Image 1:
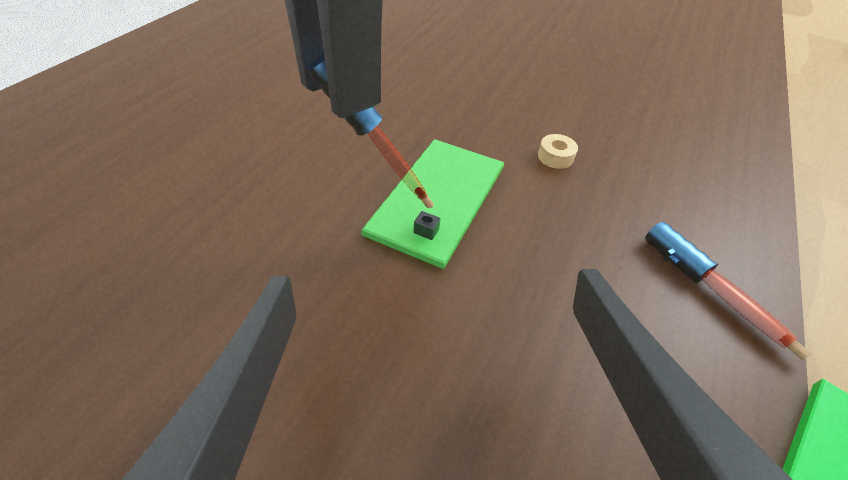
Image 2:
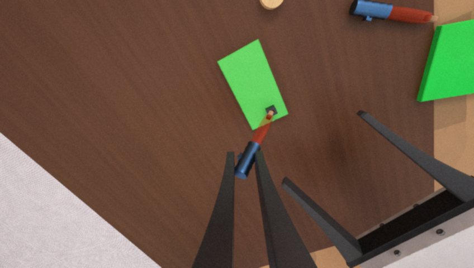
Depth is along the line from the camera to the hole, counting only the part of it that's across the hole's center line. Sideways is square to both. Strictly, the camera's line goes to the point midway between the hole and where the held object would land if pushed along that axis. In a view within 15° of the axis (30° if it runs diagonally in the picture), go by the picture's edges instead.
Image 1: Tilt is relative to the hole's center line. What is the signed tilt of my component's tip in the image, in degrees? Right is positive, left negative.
35°
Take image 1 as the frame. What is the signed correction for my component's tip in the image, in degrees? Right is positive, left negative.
-35°
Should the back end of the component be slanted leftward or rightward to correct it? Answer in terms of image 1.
It should be slanted rightward.
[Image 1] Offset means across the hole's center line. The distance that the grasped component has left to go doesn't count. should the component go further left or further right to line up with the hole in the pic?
further left
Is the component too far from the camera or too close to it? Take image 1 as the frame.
Too far from the camera, by 2.5 mm.
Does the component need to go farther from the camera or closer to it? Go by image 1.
Closer to the camera, by 2.5 mm.
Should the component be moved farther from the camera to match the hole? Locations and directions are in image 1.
No
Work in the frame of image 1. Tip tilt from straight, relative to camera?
5° toward the camera.
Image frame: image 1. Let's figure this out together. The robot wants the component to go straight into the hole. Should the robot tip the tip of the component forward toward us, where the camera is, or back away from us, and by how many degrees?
Back away from us, 5 degrees.
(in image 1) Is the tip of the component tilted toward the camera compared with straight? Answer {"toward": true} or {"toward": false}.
{"toward": true}
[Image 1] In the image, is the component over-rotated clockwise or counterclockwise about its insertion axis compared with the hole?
clockwise
